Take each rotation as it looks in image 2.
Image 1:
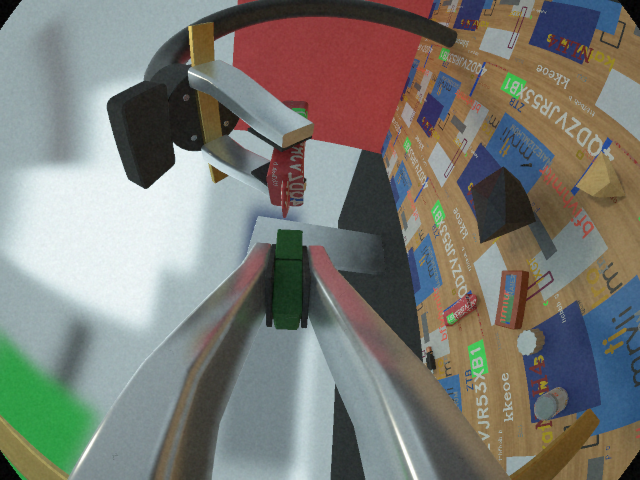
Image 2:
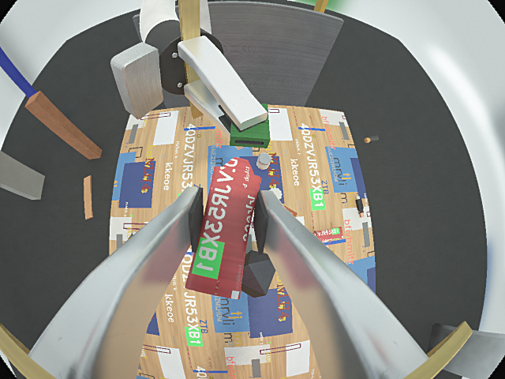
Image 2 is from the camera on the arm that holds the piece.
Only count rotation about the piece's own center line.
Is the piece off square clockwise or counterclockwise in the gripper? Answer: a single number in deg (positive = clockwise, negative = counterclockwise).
4
